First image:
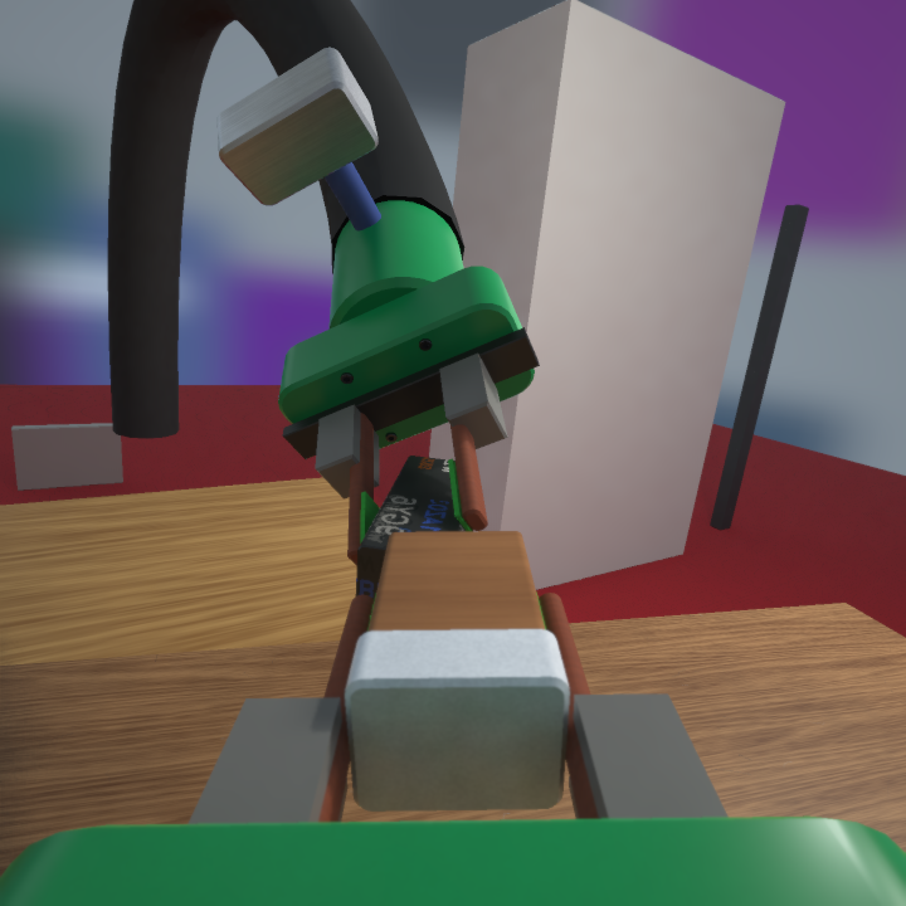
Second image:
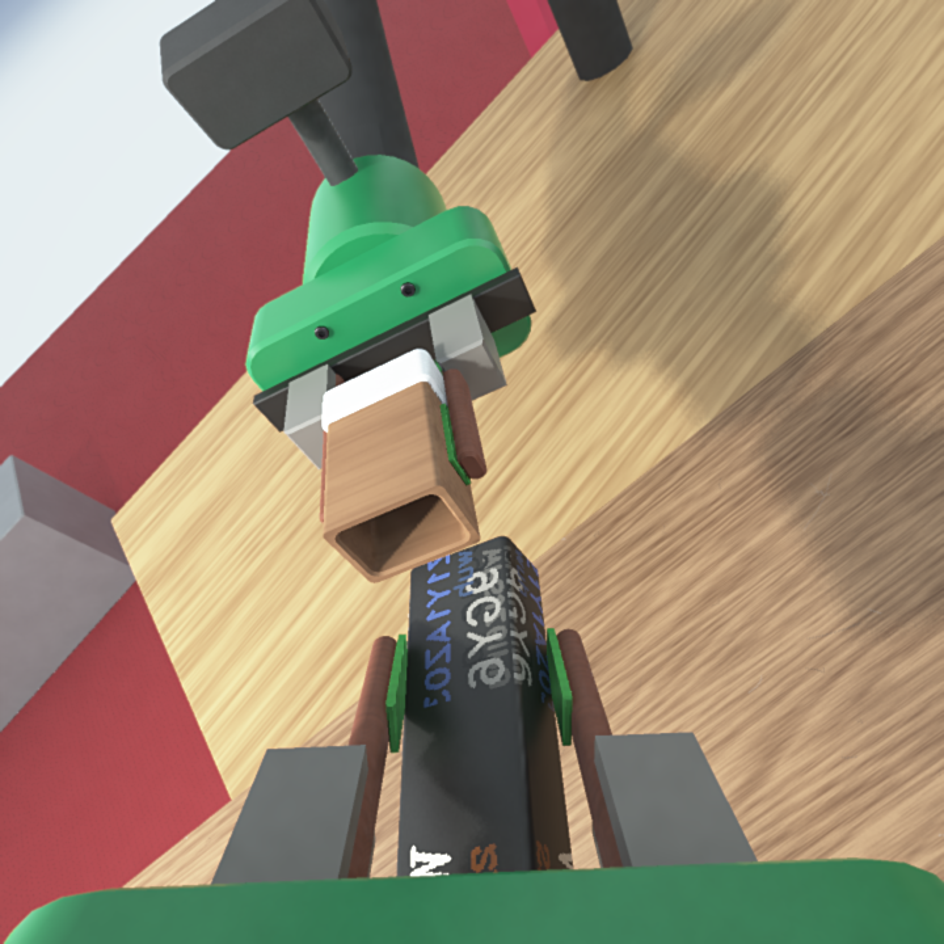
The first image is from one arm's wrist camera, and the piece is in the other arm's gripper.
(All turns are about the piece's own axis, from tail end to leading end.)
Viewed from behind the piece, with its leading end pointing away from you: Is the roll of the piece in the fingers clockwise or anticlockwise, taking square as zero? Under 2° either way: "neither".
anticlockwise
